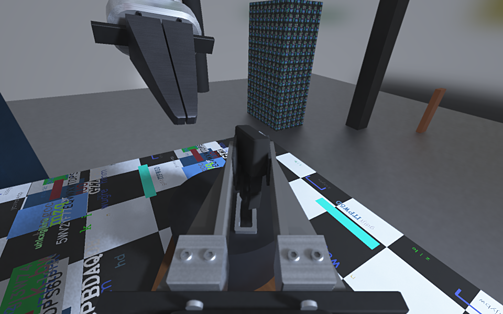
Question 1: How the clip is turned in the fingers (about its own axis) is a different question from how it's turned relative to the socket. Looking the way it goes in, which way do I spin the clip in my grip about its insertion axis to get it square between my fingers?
Clockwise
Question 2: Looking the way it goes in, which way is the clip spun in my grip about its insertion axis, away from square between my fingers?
Counterclockwise
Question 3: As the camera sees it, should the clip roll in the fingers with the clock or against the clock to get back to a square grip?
with the clock
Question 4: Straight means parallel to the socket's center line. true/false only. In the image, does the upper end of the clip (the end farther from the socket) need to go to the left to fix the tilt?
true
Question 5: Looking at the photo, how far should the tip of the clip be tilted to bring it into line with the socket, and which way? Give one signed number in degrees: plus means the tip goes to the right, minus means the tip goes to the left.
3°
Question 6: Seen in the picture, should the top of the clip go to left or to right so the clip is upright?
left
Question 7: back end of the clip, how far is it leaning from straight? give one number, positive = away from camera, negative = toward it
+10°
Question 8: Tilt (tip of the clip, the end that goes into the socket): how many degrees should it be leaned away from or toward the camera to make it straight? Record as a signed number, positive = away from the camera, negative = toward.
10°
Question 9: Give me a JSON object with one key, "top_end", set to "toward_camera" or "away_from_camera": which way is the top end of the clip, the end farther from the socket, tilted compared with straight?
{"top_end": "away_from_camera"}
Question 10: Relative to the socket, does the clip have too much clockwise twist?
No.
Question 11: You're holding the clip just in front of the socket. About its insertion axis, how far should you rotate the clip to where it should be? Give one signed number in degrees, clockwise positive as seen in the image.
+22°
